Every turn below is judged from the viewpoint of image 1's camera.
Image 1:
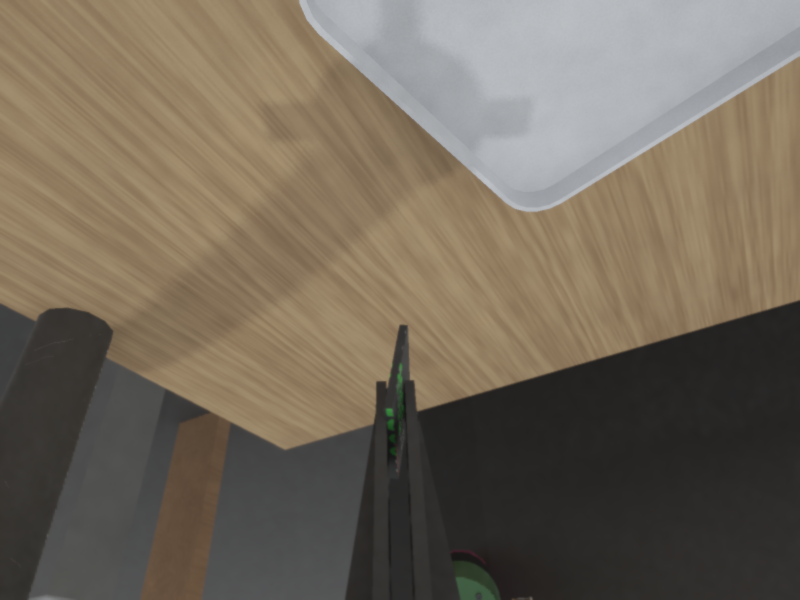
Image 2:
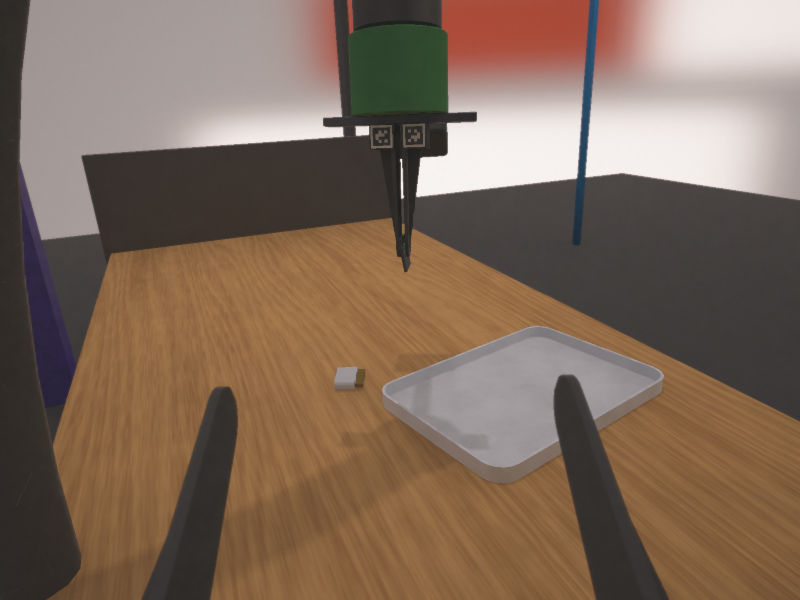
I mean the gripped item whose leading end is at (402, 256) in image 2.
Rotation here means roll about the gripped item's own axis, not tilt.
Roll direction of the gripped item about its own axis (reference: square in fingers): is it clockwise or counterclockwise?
clockwise

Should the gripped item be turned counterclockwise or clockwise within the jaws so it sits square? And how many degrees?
counterclockwise, 10 degrees

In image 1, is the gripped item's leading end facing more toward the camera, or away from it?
away
